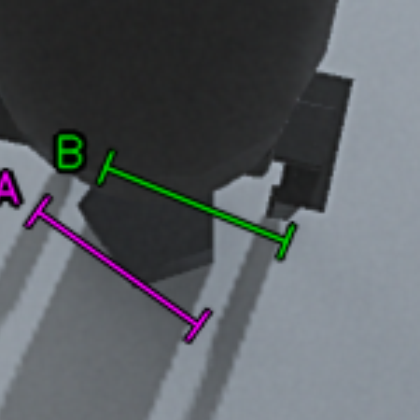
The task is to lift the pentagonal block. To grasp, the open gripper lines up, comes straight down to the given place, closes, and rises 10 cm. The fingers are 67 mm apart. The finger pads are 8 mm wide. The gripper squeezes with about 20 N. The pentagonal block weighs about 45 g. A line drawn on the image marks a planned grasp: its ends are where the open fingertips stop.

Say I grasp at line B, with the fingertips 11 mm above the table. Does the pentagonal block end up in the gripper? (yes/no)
yes
